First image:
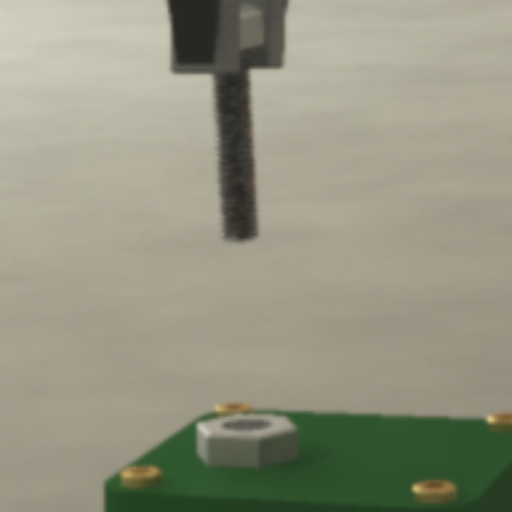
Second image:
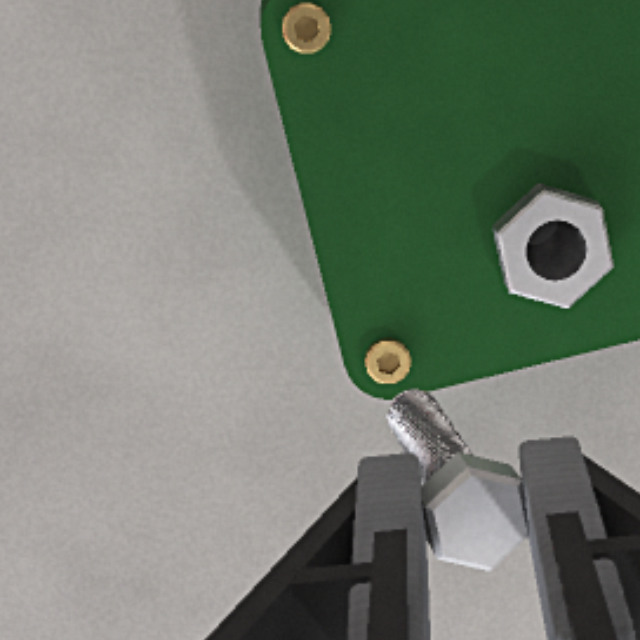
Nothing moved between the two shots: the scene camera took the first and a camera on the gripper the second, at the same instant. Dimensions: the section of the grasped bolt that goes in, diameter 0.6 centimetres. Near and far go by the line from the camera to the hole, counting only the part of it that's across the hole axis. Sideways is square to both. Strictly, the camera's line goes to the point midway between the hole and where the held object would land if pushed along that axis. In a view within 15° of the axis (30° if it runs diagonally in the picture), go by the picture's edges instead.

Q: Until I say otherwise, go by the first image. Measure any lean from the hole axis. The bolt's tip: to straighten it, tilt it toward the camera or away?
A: Toward, by 5°.
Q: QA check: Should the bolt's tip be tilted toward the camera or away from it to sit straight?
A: The tip should be tilted 5° toward the camera.
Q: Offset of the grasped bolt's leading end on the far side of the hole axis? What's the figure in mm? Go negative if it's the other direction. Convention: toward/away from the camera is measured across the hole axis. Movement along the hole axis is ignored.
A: 23.4
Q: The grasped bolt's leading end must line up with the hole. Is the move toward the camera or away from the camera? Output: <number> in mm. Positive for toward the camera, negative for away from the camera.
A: 23.4
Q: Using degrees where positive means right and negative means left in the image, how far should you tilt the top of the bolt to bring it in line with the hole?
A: 2°
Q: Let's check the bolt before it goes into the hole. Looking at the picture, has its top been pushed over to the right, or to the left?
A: Left
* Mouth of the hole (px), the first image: [247, 424]
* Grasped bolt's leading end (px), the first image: [239, 238]
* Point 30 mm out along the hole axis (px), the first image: [244, 217]
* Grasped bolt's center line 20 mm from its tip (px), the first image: [232, 104]
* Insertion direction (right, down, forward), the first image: [0.07, 0.93, 0.35]
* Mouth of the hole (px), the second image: [556, 250]
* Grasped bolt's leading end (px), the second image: [412, 413]
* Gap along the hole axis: 23.2 mm
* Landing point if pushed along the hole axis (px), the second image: [396, 355]
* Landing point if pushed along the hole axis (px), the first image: [241, 390]
